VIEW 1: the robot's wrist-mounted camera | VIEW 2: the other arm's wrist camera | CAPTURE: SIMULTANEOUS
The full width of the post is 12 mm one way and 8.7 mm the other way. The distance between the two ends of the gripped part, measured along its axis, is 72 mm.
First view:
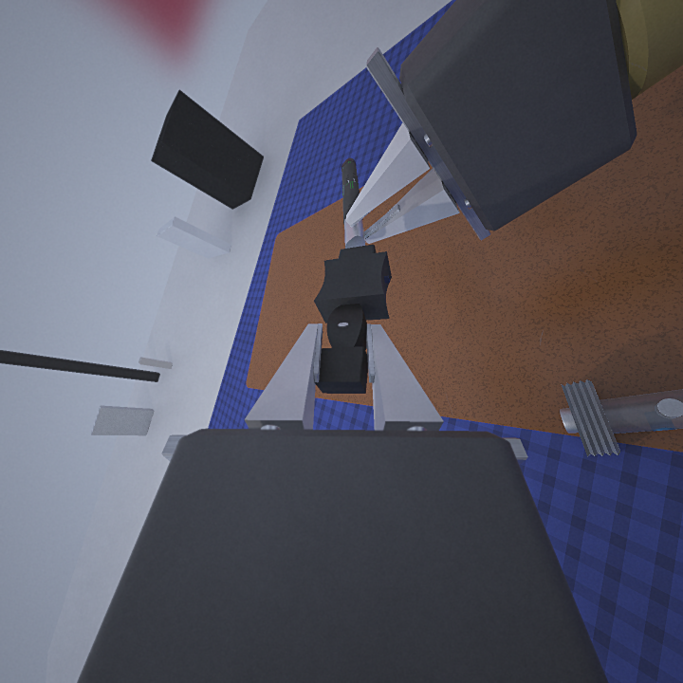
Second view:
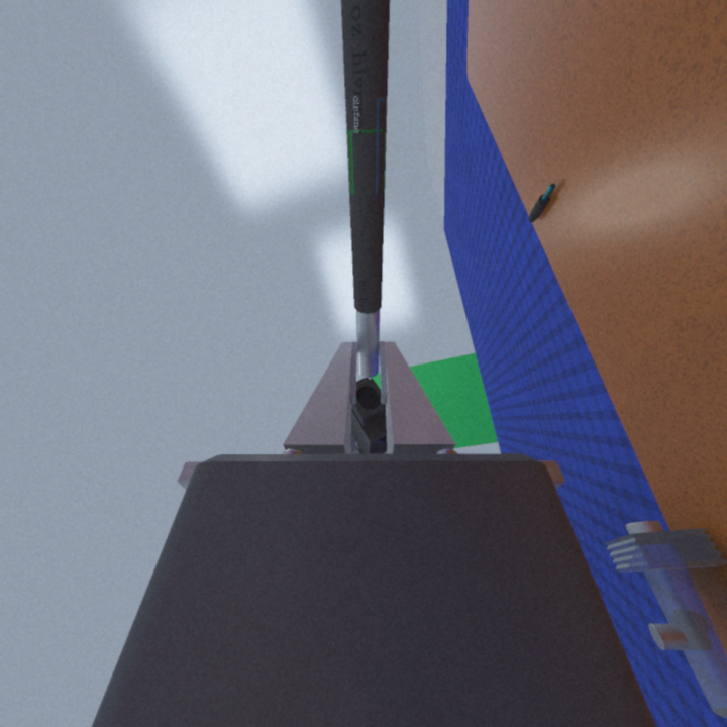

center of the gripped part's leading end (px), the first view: (359, 258)
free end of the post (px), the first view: (355, 245)
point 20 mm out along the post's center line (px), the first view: (356, 265)
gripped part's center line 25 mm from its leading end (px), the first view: (354, 294)
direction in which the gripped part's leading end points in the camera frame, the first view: [0.14, -0.83, 0.55]
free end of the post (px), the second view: (368, 368)
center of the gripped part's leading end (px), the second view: (368, 397)
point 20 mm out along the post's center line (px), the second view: (368, 399)
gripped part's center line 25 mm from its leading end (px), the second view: (368, 421)
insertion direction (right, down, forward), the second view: [-0.02, -0.75, -0.66]
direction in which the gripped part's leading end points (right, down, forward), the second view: [-0.02, -0.60, -0.80]
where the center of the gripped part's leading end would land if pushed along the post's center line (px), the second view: (368, 372)
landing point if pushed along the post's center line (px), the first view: (358, 242)
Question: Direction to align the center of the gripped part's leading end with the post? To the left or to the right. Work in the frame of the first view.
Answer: left
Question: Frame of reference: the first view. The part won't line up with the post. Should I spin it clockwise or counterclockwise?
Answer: Spin it 29° counterclockwise.
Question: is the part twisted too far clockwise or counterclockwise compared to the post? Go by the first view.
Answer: clockwise
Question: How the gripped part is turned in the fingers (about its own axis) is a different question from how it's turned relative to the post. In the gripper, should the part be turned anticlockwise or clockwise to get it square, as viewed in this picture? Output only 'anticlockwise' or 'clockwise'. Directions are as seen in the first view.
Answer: clockwise
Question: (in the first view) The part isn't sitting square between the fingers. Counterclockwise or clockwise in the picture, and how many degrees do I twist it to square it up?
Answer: Clockwise, 16°
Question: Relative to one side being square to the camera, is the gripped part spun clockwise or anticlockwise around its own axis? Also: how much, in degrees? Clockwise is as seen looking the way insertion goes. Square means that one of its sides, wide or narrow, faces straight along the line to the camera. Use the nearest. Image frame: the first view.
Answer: anticlockwise, 20°
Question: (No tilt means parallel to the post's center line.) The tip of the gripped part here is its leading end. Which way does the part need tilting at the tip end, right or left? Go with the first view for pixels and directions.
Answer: Left
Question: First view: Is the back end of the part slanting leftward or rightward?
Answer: It slants leftward.
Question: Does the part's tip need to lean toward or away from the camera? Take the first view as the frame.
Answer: It needs to lean away from the camera.
